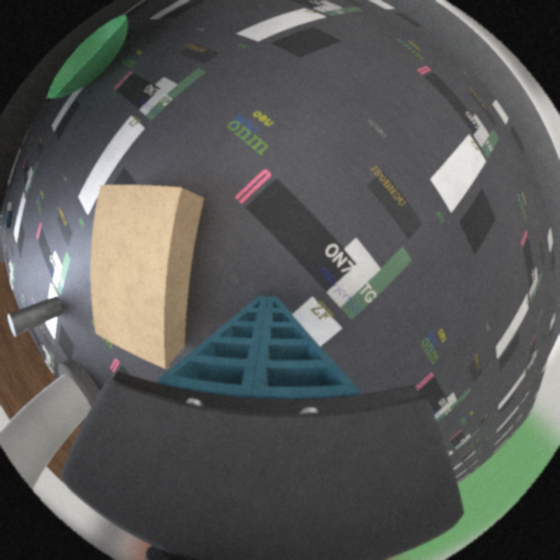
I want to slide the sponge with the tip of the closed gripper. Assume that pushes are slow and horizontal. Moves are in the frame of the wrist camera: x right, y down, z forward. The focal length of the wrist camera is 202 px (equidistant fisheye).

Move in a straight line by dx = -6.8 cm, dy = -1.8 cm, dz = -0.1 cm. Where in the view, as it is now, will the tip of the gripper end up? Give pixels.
(160, 273)

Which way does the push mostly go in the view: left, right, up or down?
left

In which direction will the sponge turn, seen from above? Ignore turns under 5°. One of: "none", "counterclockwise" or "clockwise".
none

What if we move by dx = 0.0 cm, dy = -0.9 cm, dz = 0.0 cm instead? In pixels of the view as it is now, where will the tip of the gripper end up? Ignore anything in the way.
(268, 288)

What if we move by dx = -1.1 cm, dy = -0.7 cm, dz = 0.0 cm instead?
(248, 293)

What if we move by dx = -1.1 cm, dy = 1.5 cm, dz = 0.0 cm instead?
(248, 330)

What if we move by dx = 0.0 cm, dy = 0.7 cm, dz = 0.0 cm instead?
(268, 316)
